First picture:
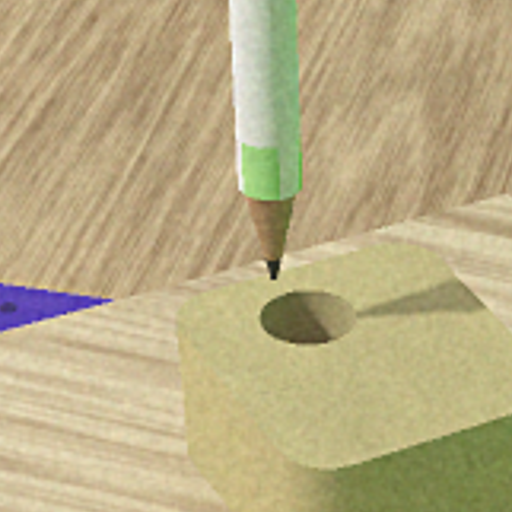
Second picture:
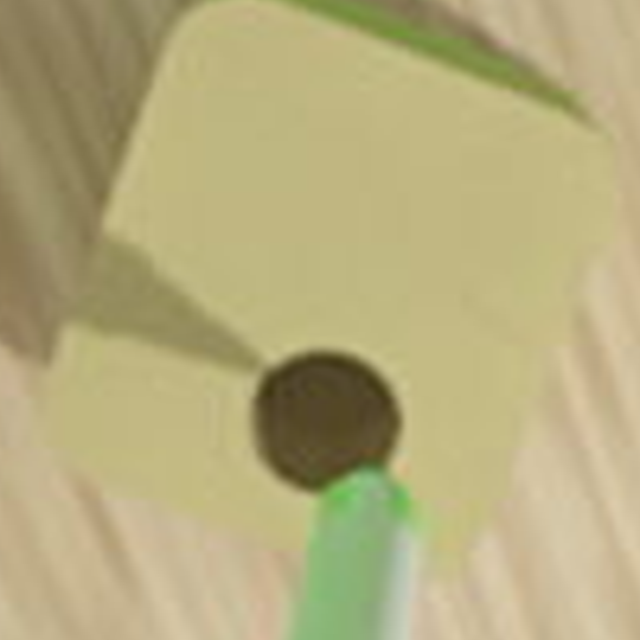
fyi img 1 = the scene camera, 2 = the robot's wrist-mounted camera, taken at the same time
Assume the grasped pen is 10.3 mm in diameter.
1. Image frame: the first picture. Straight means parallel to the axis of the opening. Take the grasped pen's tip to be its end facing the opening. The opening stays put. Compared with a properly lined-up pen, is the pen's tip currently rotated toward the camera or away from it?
The tip is rotated 3.4° toward the camera.

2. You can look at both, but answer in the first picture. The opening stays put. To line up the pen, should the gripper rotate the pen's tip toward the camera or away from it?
Rotate the tip 3.4° away from the camera.

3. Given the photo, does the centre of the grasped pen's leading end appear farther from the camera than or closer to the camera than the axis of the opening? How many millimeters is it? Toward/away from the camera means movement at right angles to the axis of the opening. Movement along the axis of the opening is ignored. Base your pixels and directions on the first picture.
Closer, 3 mm

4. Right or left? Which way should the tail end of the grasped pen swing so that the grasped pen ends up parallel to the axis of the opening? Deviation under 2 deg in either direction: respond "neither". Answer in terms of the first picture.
neither

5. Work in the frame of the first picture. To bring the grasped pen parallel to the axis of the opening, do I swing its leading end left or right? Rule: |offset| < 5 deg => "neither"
neither

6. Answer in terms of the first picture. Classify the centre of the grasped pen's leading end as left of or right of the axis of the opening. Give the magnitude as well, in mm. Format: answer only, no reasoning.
Left, 5 mm
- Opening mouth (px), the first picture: [308, 317]
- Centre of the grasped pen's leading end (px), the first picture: [274, 278]
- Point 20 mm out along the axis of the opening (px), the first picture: [303, 219]
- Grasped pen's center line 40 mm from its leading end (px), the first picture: [265, 62]
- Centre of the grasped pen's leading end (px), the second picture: [379, 465]
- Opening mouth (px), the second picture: [324, 423]
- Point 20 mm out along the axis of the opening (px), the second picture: [320, 477]
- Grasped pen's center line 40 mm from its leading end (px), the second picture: [354, 607]
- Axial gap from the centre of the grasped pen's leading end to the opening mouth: 10 mm
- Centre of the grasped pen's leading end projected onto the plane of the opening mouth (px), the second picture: [379, 438]
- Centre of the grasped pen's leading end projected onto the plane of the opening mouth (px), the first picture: [277, 328]
